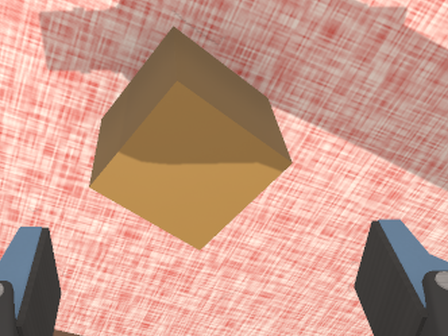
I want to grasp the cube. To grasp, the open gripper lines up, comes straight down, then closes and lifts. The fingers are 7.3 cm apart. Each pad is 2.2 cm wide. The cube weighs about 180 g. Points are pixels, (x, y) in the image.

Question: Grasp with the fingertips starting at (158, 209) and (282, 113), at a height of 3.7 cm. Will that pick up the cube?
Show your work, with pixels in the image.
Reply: Way in: clear.
The fingers overlap it by 2.1 cm from their tips.
Width at the pads: 6.1 cm
Once gripped, the pads press on it about 5° from head-on.
Weight: about 180 g
Center of mass: (186, 138), 1.7 cm horizontally from the middle of where it's gripped
The pads can hold that.
Answer: Yes
